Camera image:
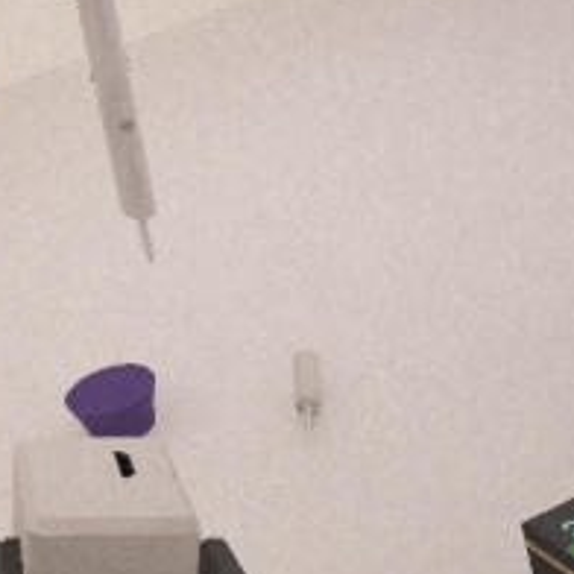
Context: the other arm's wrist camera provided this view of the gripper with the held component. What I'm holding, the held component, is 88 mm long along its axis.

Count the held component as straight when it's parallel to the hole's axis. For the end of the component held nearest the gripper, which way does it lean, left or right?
left

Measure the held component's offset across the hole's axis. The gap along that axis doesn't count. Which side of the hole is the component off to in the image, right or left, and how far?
Right, 1.2 mm

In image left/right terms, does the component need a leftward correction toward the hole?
Yes

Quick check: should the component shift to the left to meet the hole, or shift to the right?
It should shift to the left.

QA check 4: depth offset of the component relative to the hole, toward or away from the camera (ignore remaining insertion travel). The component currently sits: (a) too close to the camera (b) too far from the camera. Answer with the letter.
a

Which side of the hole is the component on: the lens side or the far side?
the lens side

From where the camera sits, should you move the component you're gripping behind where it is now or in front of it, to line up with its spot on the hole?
Behind
